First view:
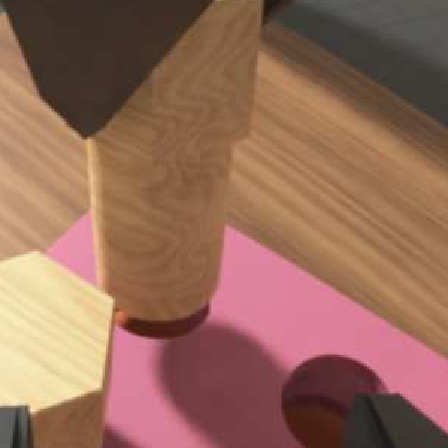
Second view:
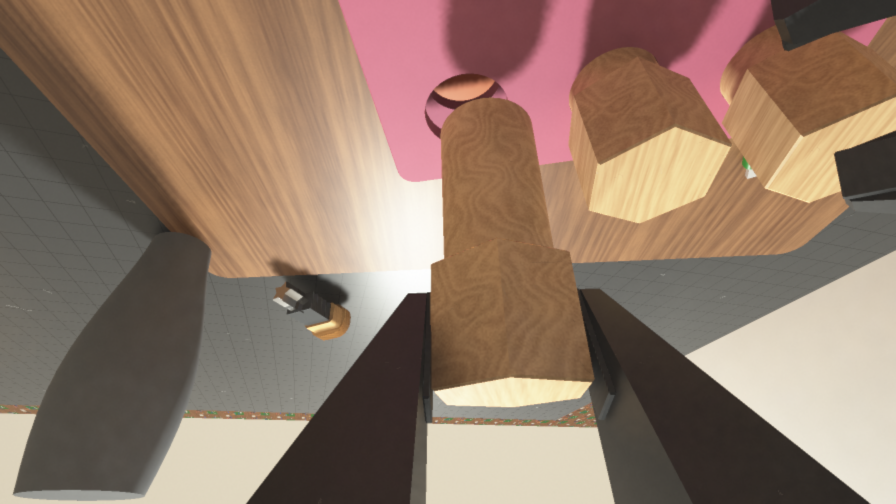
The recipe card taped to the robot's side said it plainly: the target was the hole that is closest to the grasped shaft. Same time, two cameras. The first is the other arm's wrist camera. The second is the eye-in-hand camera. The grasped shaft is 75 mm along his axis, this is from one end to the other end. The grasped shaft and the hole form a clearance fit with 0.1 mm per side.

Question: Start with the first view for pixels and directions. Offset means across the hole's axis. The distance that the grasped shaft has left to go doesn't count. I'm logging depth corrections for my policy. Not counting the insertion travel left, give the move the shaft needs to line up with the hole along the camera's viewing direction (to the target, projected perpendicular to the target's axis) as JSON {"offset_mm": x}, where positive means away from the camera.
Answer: {"offset_mm": 6}

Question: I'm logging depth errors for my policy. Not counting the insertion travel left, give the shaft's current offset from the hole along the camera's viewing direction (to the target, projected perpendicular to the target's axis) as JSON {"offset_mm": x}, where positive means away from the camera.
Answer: {"offset_mm": -6}

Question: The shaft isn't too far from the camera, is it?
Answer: No, it isn't.

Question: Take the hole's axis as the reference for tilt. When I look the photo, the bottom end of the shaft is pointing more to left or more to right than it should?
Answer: right

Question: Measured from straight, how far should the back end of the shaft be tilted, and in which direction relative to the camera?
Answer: 4°, toward the camera
